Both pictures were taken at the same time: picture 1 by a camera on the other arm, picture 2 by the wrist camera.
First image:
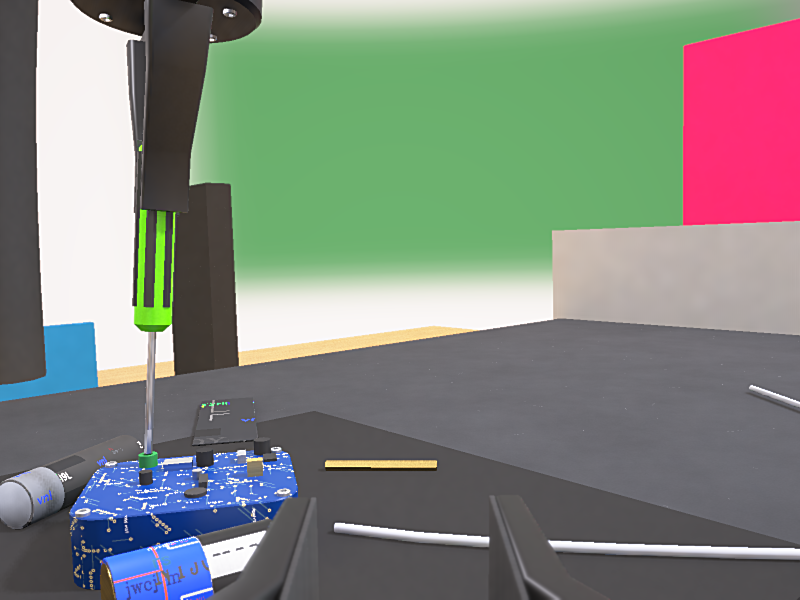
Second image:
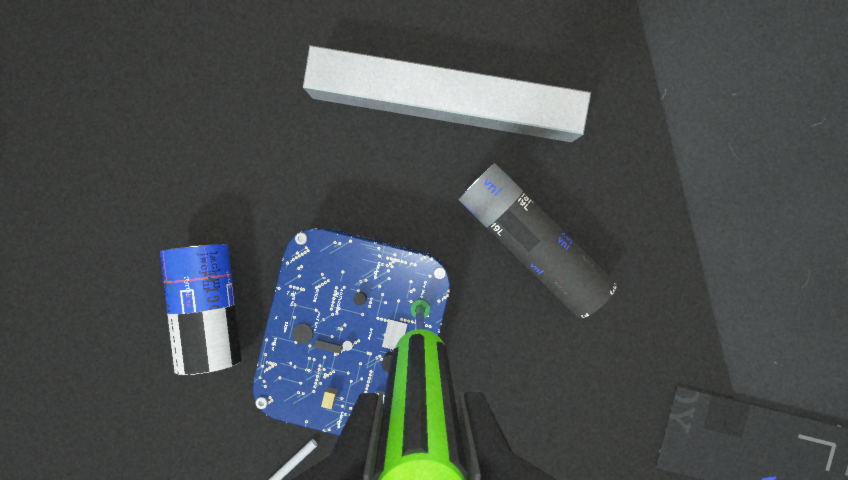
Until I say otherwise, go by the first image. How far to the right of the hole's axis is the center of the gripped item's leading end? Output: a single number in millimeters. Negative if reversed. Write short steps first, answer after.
Tip at x=148, y=453, hole at x=147, y=454
Gap along the axis ≈ 0.3 mm
Pushed straight in, it lands at x=148, y=454
Its miss has a component of 0.4 px to the right
Scale that way ≈ 2.62 px/mm
Offset = 0.4 / 2.62 = 0.2 mm
So: 0.2

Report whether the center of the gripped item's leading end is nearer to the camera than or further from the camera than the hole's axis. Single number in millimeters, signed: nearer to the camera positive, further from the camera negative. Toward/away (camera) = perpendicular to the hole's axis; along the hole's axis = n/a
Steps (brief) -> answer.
Tip at x=148, y=453, hole at x=147, y=454
Gap along the axis ≈ 0.3 mm
Pushed straight in, it lands at x=148, y=454
Its miss has a component of 0.1 px nearer to the camera
Scale that way ≈ 0.65 px/mm
Offset = 0.1 / 0.65 = 0.2 mm
So: 0.2

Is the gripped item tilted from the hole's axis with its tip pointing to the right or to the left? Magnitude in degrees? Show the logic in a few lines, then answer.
Tip at x=148, y=453
50 mm back along its center line: x=152, y=330
If it were straight, that would be at x=141, y=331
The difference has a component of 11.1 px to the right
At about 2.63 px/mm, that's 11.1 / 2.63 = 4.2 mm
Its tail end leans asin(4.2 / 50) = 5° that way, so its tip points to the left
So: 5° left

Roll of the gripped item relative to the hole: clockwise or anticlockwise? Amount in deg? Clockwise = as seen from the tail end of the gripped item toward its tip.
Hard to tell from this view: probably between 4° clockwise and 24° anticlockwise. I'd look again from closer, or from another side.

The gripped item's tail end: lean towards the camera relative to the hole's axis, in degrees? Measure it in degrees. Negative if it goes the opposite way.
-2

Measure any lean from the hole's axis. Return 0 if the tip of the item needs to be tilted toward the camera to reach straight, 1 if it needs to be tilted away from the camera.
1
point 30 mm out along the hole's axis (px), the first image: x=143, y=381
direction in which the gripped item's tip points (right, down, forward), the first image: [-0.04, 1.00, 0.02]
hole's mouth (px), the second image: x=420, y=309
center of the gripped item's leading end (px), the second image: x=419, y=310
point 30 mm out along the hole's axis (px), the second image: x=418, y=323
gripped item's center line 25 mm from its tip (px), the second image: x=420, y=327
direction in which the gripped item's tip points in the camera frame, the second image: [0.00, -0.12, 0.99]
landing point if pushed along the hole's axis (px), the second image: x=419, y=310
